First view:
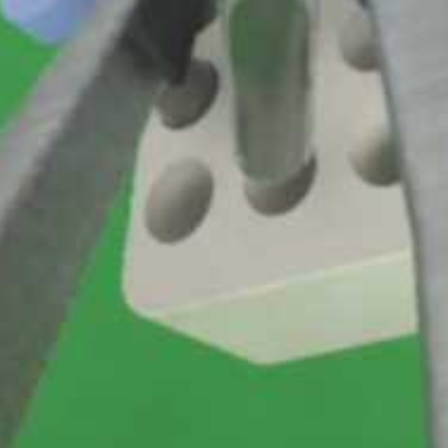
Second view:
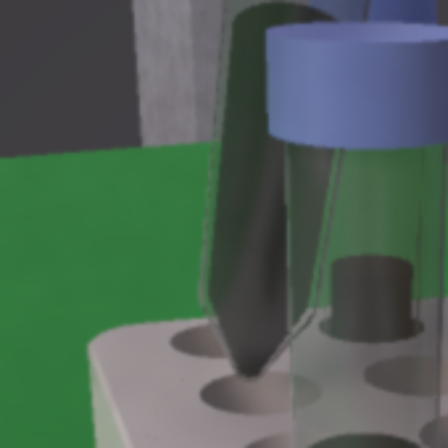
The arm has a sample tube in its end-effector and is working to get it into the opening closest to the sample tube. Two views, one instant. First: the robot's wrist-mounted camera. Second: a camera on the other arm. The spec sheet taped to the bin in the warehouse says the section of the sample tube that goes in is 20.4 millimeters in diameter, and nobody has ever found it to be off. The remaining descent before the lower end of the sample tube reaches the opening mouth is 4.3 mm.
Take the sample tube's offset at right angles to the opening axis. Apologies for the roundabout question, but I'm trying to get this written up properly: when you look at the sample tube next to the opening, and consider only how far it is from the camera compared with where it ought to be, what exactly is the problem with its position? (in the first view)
It's too close to the camera
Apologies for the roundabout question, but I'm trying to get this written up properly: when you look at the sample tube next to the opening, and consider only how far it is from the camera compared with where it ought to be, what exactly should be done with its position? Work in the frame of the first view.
Move it farther from the camera
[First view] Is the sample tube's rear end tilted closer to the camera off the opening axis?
Yes
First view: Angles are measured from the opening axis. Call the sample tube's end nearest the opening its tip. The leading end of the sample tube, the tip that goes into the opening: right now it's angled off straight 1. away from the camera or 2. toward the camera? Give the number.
1
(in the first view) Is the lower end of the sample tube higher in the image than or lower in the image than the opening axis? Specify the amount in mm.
Lower, 1.4 mm
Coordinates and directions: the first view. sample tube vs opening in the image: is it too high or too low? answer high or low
low
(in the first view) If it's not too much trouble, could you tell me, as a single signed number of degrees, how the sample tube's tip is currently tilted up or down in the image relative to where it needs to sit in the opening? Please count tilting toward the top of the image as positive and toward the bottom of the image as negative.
-19°
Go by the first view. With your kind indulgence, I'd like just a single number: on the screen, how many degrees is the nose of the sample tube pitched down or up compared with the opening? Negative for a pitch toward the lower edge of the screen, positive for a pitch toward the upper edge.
-19°
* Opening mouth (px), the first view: (279, 171)
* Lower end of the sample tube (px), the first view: (273, 174)
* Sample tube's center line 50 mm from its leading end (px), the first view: (270, 73)
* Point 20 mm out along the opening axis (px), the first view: (243, 143)
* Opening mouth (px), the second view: (261, 392)
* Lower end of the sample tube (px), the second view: (248, 372)
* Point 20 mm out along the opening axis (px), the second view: (258, 287)
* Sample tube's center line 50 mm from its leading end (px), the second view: (278, 146)
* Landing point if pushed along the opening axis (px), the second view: (249, 394)
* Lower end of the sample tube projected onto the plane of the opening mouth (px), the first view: (280, 180)
